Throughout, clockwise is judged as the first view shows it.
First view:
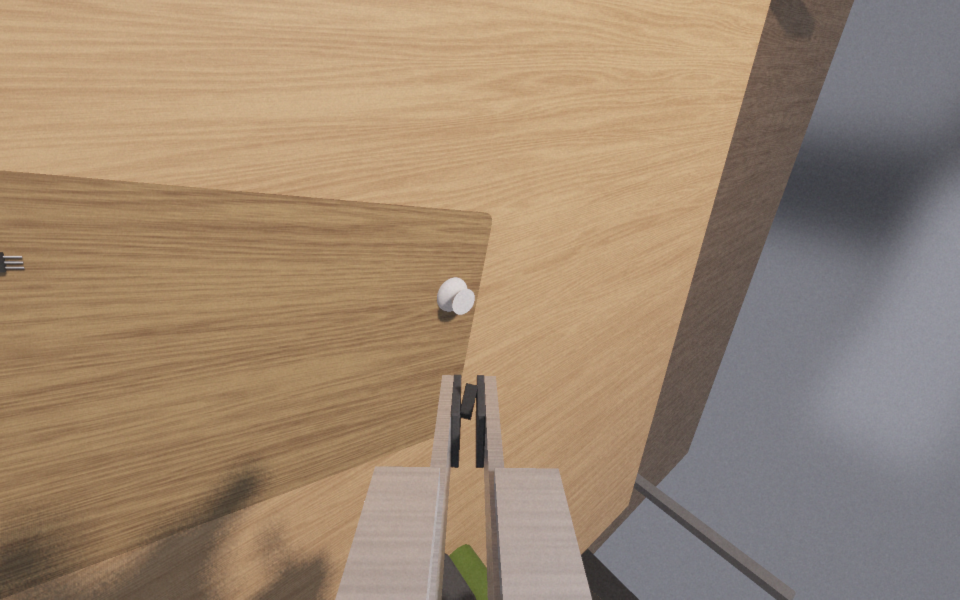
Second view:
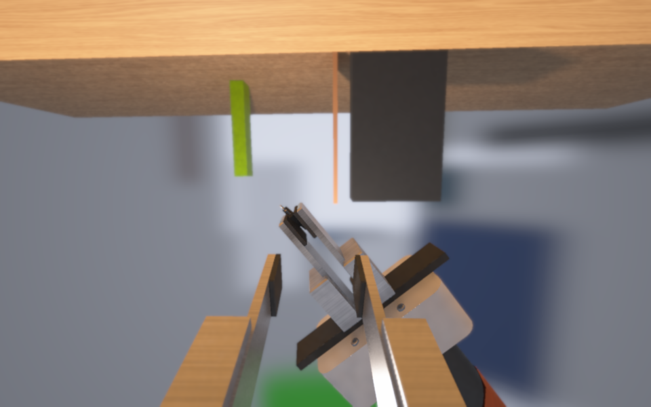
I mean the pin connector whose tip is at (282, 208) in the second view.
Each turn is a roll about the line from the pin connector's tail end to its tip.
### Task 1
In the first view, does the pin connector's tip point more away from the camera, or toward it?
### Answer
Away

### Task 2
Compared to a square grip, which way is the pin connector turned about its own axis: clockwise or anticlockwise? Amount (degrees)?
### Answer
Clockwise, 12 degrees
